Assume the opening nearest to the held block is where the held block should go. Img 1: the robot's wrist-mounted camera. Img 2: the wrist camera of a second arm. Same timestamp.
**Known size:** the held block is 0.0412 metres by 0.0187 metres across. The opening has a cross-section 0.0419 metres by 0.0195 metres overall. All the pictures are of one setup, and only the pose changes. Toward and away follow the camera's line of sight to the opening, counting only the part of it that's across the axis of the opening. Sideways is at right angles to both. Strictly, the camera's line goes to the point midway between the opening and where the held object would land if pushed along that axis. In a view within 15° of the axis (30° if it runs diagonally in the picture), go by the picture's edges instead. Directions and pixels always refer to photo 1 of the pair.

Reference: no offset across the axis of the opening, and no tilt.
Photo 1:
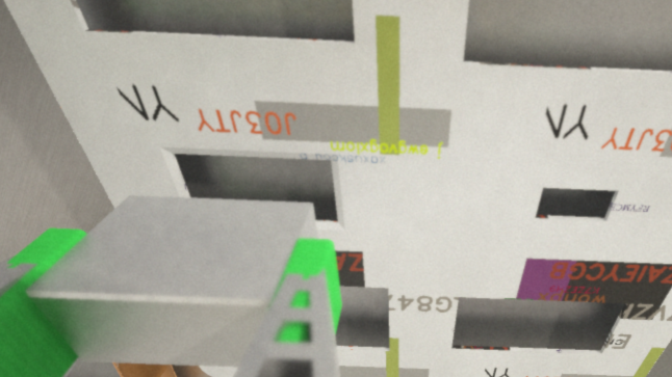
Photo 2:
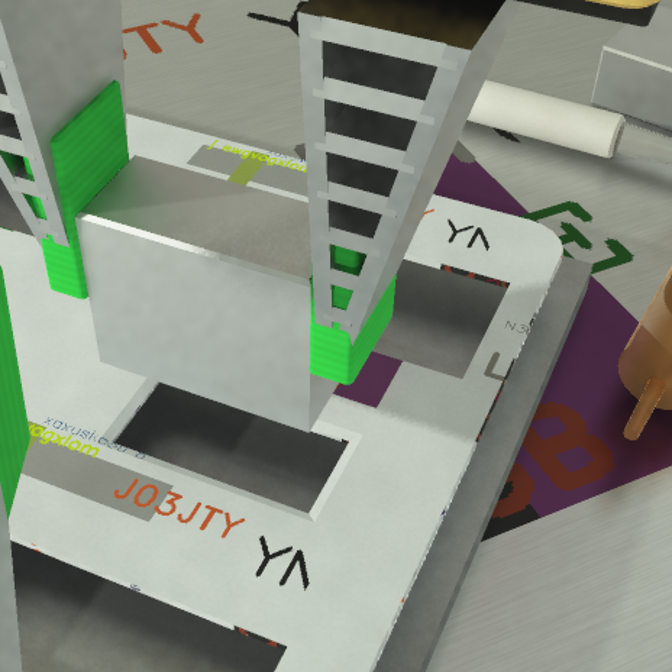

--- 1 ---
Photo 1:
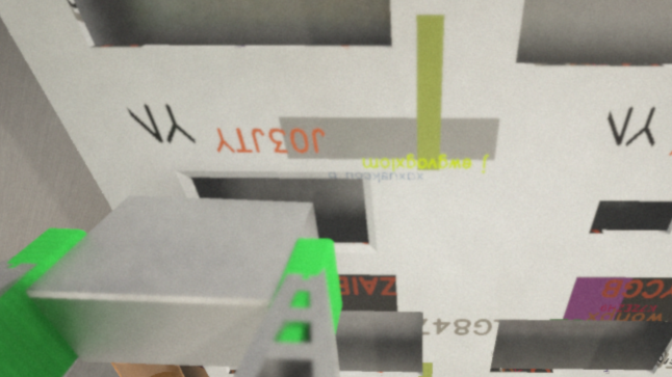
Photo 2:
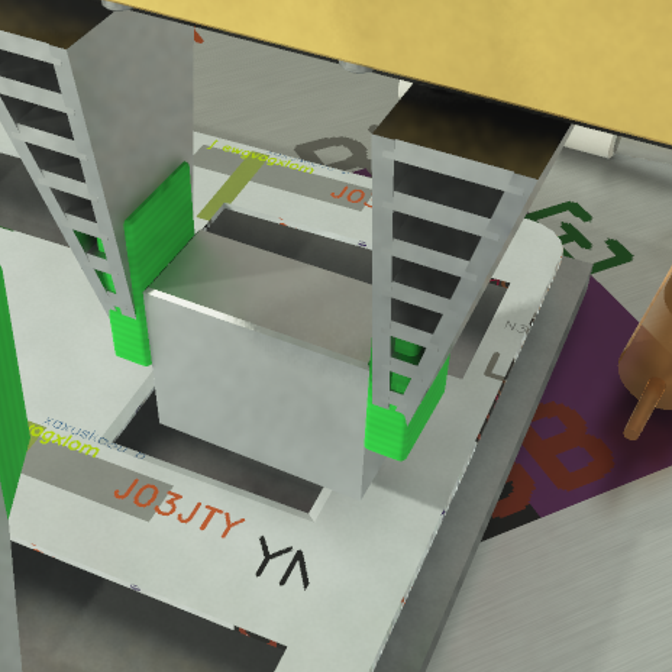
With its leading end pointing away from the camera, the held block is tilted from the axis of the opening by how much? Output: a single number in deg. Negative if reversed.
0
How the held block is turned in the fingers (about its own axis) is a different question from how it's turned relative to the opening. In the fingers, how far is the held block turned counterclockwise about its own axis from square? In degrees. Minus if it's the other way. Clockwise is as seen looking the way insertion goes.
0
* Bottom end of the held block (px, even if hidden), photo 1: (233, 232)
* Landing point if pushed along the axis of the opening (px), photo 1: (243, 216)
